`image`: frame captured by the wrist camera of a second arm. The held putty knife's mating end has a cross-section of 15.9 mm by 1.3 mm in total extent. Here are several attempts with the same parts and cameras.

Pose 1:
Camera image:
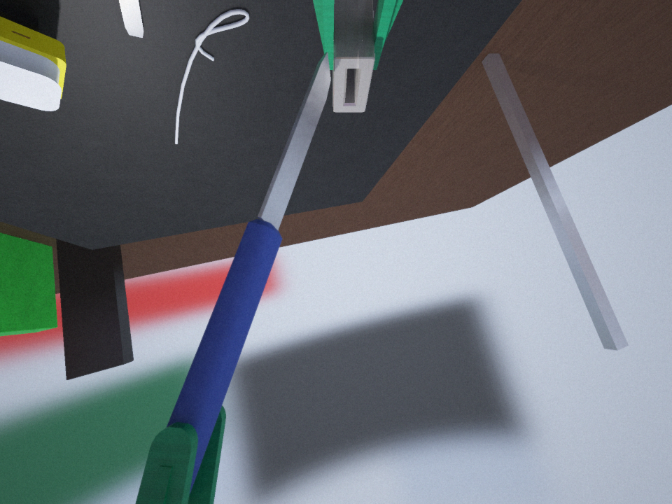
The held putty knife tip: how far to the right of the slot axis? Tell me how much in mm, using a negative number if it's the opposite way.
-9.5

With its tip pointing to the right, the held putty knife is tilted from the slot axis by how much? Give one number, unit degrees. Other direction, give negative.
17.0

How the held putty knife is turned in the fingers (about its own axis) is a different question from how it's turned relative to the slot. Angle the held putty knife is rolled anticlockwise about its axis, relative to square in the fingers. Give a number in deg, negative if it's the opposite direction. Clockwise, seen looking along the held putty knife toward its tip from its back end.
5.3

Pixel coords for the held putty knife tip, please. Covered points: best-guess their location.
x=328, y=66

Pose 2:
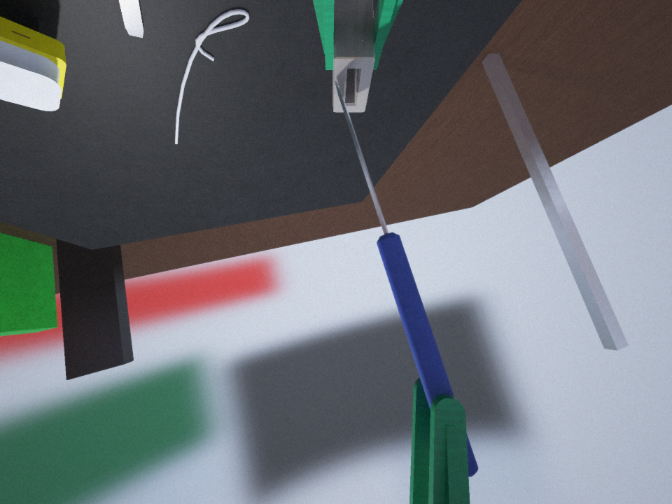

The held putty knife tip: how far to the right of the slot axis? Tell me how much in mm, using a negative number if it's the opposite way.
-5.6

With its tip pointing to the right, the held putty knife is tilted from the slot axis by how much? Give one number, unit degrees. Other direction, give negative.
-16.1

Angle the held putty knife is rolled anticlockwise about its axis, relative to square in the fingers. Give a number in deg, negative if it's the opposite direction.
17.9

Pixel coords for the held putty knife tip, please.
x=338, y=89

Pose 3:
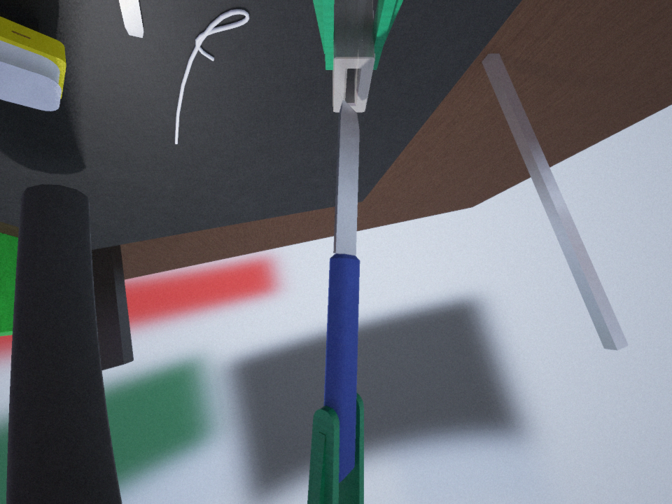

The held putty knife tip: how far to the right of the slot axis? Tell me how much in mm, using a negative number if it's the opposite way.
-0.7

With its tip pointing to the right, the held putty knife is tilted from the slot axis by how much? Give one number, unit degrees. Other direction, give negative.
2.5

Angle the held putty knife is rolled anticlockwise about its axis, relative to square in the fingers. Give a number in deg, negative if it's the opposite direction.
-0.8

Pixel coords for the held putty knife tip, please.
x=350, y=107

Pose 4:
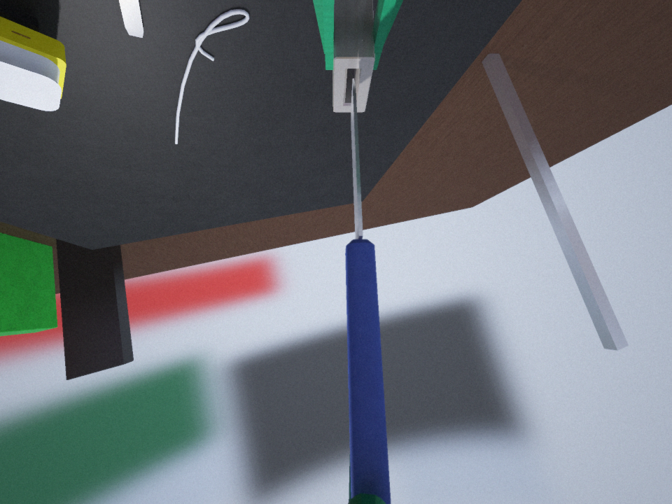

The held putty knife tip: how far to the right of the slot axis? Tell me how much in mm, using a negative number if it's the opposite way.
0.5

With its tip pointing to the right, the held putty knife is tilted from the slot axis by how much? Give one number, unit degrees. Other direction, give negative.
-1.1

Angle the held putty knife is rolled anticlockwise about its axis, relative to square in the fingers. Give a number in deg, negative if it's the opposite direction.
-6.0

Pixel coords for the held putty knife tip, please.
x=352, y=91

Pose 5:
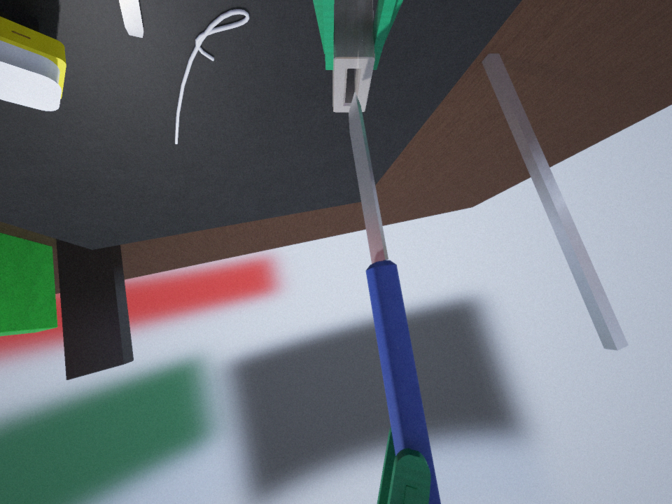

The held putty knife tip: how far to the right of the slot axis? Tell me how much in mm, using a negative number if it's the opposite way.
0.2

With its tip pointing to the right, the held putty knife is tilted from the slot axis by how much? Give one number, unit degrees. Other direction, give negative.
-7.9

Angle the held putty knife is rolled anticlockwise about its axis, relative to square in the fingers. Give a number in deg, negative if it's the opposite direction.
-15.3

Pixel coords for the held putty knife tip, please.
x=352, y=103

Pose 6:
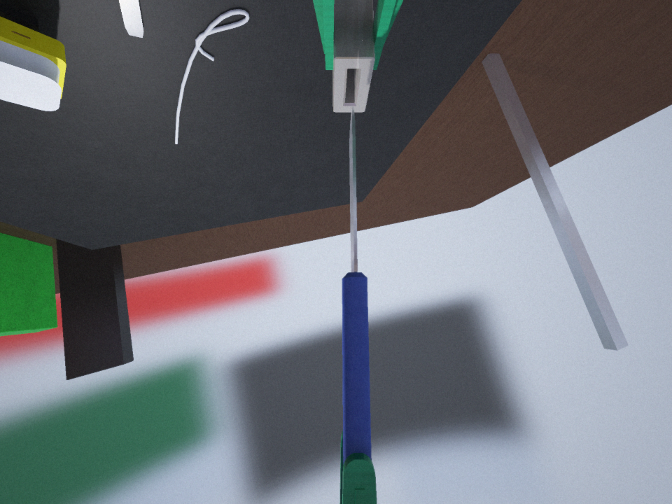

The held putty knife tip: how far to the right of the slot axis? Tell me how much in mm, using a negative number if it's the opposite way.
0.0

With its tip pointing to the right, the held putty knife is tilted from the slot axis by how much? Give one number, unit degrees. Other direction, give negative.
0.0

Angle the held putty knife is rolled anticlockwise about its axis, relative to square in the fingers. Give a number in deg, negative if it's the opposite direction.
0.0

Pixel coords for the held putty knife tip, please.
x=351, y=115

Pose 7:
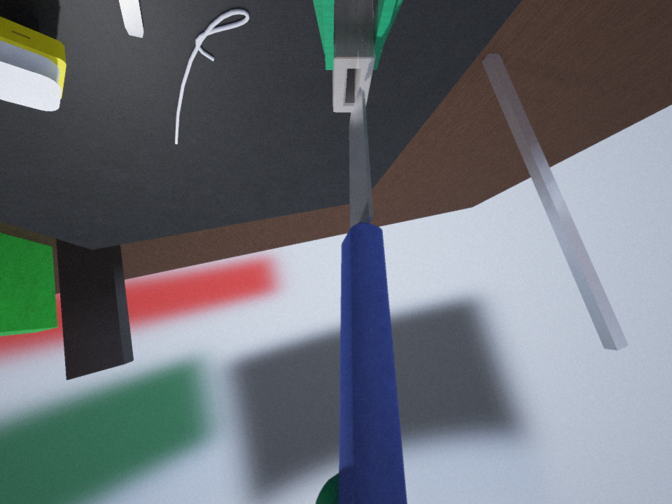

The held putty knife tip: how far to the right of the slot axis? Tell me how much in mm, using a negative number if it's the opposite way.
1.9

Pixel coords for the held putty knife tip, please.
x=355, y=100
